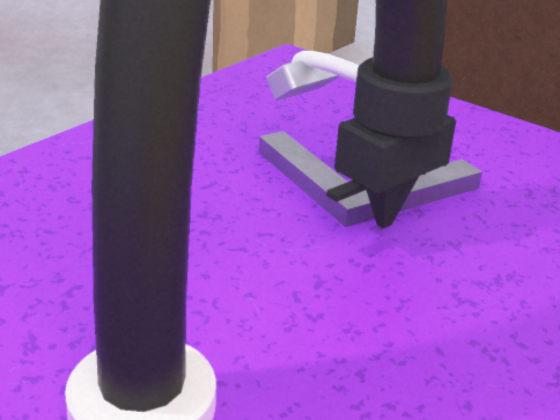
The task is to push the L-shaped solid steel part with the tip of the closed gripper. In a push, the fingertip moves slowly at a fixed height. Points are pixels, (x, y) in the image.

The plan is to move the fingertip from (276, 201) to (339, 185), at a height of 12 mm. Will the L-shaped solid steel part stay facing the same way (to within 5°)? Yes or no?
Yes
